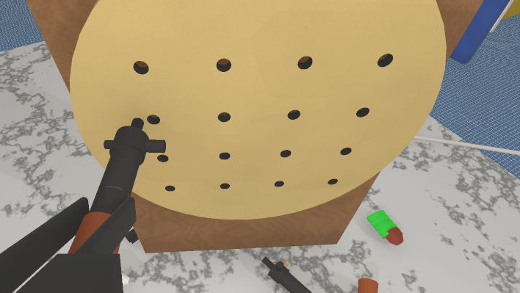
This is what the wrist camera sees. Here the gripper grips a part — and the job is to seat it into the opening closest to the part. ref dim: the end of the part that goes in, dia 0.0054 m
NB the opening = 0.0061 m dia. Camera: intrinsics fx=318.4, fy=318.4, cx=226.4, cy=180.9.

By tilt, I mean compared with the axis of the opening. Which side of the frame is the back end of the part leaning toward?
Left

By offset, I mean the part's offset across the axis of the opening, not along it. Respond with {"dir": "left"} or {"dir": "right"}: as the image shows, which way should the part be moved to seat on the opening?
{"dir": "right"}
